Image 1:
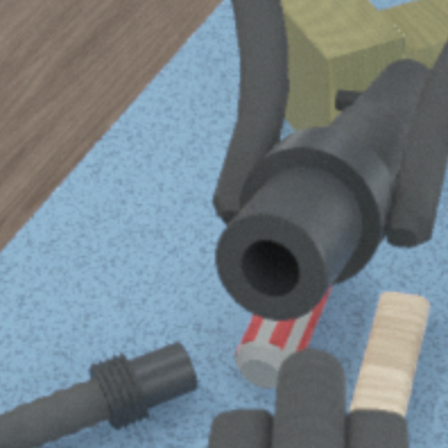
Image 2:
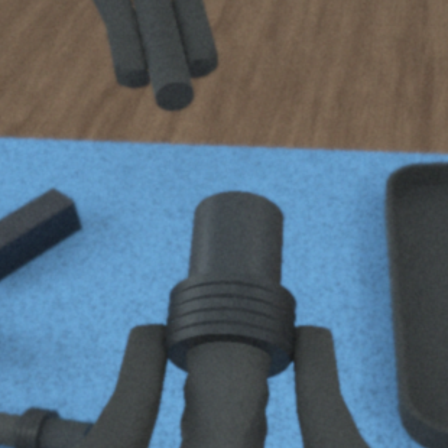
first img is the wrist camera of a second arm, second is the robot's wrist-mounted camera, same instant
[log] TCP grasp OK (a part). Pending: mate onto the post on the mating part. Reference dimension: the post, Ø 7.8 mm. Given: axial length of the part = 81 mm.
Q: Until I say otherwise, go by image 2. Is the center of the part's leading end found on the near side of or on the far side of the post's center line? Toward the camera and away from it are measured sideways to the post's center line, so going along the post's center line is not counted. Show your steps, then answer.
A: Image 2: leading end at [238, 216], post at [174, 97]
Image 1: leading end at [270, 268], post at [311, 377]
Let g be the gap along the axis, d the offset away from image 2's camera, and s the offset to the right in image 2
s ≈ 6.2 mm
In image 2 it looks 22.4 mm out along the axis: 0.72 g + 0.69 d - 0.02 s = 22.4
In image 1 it looks 14.5 mm out along the axis: 0.53 g - 0.85 d + 0.05 s = 14.5
Solving: g = 29.6 mm, d = 1.8 mm
Answer: Far side
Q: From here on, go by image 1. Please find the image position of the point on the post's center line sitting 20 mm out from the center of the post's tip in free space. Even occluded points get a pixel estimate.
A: [315, 295]
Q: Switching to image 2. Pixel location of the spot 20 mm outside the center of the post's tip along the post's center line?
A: [194, 177]
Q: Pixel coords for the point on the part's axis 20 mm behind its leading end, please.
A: [231, 315]
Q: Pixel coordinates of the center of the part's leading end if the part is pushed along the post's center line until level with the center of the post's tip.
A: [206, 95]
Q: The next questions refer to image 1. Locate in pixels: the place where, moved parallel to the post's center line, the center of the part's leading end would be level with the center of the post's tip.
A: [256, 384]
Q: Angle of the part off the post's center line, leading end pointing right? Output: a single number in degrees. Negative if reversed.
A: -16
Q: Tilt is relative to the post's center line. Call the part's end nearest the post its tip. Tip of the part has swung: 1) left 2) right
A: 1
